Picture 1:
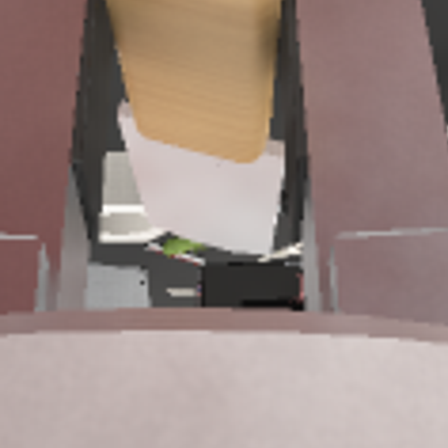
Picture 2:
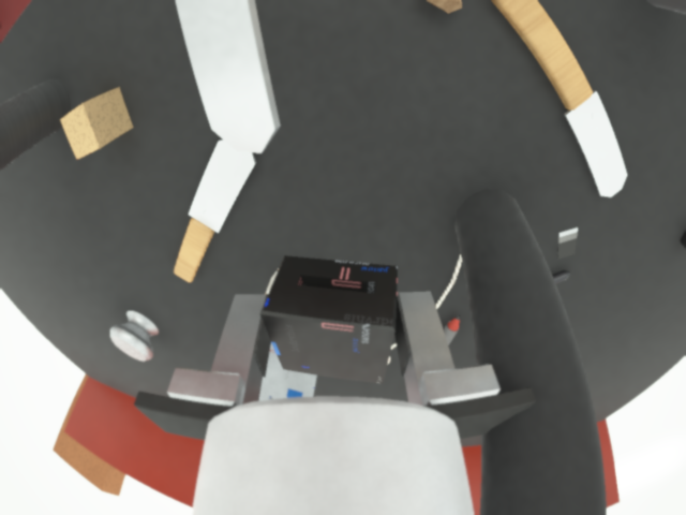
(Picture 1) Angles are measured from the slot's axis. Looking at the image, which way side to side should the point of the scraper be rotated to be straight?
Left
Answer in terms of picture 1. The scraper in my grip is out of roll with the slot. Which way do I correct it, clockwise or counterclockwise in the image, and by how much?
Counterclockwise, by 18°.
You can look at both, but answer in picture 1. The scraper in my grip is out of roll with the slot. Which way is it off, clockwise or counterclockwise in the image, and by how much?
Clockwise, by 18°.
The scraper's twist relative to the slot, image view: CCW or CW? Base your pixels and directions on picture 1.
CW
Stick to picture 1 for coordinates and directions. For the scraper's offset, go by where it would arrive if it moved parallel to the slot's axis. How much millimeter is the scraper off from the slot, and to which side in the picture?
24.2 mm to the left
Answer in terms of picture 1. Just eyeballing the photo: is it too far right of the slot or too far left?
It's too far left.
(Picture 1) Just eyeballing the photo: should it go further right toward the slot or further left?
It should go further right.
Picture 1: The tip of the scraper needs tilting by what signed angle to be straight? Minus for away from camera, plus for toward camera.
+6°
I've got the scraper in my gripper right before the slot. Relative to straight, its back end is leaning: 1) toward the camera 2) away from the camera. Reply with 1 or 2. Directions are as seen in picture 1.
1
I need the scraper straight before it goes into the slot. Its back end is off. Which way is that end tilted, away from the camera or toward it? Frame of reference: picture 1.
Toward the camera.
